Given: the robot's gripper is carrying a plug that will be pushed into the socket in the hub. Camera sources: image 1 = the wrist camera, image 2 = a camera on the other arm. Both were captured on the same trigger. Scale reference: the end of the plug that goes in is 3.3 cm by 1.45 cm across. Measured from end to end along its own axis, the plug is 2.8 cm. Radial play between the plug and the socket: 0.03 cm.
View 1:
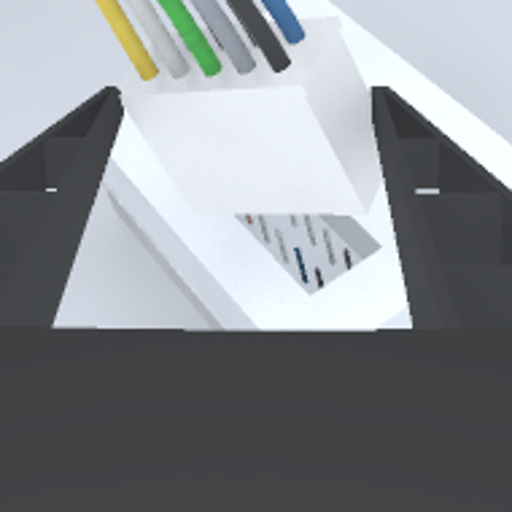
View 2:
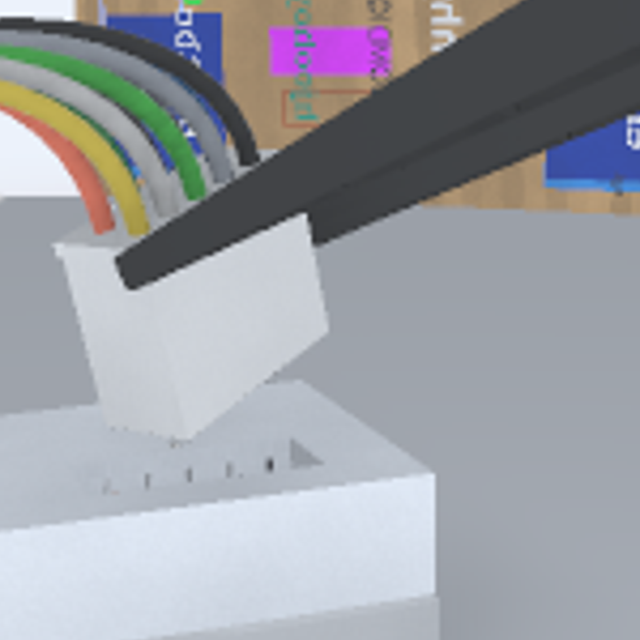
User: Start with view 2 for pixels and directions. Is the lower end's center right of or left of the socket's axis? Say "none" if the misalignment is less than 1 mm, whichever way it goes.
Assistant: right
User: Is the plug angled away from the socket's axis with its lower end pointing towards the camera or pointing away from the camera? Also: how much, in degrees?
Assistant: 11 degrees away
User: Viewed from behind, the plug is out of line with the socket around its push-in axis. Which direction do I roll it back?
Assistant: Clockwise
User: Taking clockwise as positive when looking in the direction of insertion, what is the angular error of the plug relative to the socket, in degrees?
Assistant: -34°
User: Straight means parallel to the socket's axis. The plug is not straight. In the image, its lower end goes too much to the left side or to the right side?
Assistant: right
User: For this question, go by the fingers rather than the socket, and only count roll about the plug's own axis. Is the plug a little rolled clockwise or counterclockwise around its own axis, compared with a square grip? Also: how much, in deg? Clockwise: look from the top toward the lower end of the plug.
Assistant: 23 degrees clockwise
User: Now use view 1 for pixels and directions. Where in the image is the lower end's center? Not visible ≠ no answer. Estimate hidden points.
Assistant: [293, 182]
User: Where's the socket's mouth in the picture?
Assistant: [289, 213]
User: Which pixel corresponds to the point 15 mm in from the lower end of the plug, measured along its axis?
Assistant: [255, 117]
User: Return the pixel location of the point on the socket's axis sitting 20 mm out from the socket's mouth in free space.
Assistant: [268, 134]
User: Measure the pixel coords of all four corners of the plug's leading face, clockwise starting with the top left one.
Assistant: [227, 152], [396, 148], [368, 216], [193, 214]
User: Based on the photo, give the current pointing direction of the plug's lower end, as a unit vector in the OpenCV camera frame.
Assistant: [0.40, 0.73, 0.56]
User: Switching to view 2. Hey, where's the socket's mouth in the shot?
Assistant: [194, 464]
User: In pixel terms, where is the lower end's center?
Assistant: [220, 379]
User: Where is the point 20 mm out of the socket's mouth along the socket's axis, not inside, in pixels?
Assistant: [187, 325]
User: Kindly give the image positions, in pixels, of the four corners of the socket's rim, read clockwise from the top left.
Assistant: [66, 464], [290, 436], [325, 464], [89, 495]
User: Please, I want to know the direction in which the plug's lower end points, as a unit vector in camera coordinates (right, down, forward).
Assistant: [0.18, 0.85, 0.49]
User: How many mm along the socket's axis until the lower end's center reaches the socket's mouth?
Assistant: 11.9 mm
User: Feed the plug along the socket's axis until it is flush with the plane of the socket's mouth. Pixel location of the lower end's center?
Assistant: [224, 460]
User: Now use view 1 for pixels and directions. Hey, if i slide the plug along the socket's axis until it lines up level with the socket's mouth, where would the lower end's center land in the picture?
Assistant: [304, 228]
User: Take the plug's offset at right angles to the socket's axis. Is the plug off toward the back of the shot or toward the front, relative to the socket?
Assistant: Toward the front
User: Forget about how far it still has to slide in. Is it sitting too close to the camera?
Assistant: Yes
